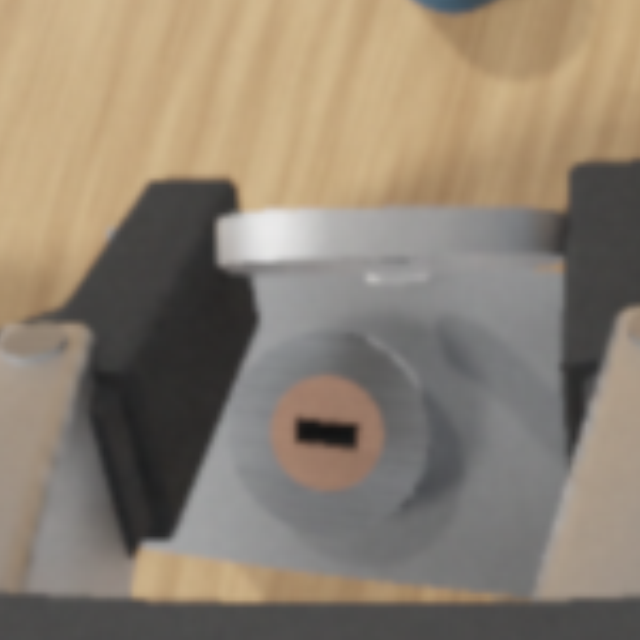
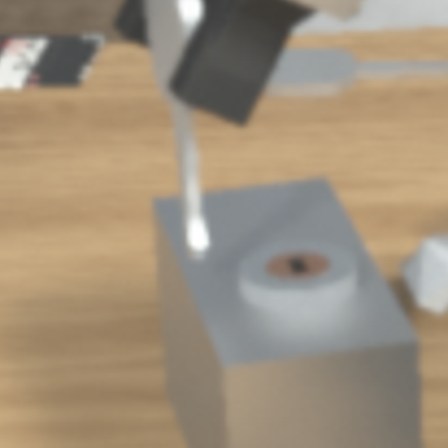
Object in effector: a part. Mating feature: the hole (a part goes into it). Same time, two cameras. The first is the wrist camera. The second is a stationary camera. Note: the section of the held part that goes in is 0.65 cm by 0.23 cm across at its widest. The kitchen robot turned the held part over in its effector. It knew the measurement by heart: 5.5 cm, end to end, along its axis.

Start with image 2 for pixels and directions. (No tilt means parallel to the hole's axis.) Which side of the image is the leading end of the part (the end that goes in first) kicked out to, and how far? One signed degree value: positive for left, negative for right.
-2°

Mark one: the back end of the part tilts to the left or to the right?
left

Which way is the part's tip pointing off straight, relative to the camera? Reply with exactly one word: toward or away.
toward

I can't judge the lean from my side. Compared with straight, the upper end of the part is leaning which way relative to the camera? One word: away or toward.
away

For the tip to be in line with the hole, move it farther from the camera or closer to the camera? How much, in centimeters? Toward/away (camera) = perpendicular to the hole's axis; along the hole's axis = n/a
Closer, 0.3 cm

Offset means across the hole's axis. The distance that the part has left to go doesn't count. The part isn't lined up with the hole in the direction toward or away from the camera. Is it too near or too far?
Too far

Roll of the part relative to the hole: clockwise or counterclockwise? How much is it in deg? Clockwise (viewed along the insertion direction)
Counterclockwise, 7°
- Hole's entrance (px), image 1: (326, 433)
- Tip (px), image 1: (394, 272)
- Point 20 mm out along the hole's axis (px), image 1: (281, 443)
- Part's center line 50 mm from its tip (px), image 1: (392, 237)
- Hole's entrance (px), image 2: (297, 265)
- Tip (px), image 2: (197, 258)
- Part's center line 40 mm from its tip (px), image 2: (176, 46)
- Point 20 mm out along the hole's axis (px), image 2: (292, 165)
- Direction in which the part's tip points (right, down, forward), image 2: [0.09, 0.94, 0.33]
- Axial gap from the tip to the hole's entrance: 0.1 cm
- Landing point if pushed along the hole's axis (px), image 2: (197, 265)
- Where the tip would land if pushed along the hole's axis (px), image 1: (396, 273)

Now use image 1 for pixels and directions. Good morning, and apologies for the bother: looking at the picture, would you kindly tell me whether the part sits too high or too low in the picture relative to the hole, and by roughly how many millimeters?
Too high, by 18 mm

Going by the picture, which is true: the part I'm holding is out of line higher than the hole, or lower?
higher
